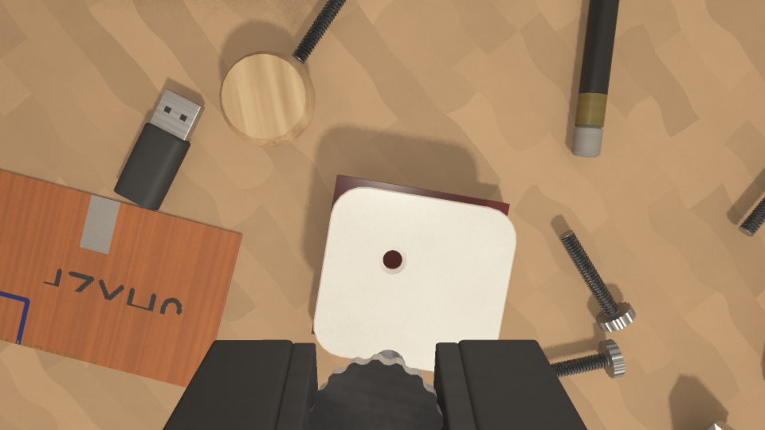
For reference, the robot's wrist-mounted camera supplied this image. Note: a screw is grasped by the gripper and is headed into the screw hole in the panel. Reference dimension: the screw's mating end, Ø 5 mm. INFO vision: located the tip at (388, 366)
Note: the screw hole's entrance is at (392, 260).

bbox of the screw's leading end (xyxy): [372, 349, 405, 383]
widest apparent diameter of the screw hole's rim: 20 px
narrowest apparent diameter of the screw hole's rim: 19 px

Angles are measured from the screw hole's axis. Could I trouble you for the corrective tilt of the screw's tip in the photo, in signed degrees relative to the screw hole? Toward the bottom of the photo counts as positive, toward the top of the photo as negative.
-10.6°

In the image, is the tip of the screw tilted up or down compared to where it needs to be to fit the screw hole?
down
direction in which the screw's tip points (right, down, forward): [0.05, 0.10, 0.99]

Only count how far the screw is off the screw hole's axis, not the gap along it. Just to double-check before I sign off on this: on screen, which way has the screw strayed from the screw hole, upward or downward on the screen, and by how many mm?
Downward, 3.0 mm
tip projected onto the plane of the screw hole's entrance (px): (381, 271)
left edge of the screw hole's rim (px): (382, 260)
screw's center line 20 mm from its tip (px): (382, 396)
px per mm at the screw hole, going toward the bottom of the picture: 3.6
